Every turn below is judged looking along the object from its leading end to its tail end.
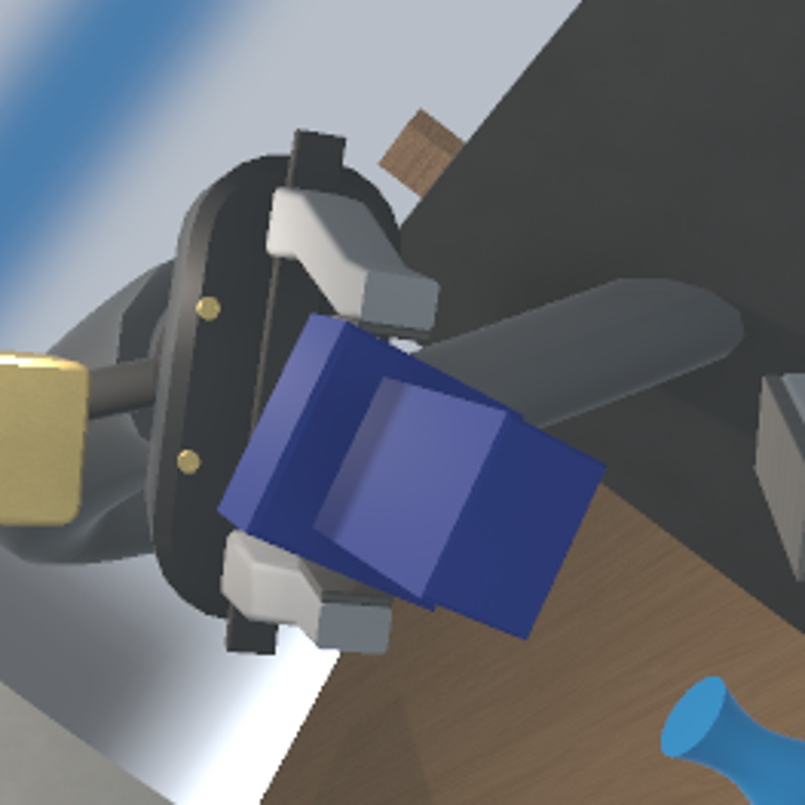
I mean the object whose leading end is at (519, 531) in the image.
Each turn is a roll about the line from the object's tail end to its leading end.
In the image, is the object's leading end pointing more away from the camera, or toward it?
toward
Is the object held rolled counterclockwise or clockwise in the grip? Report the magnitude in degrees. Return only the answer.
clockwise, 19°
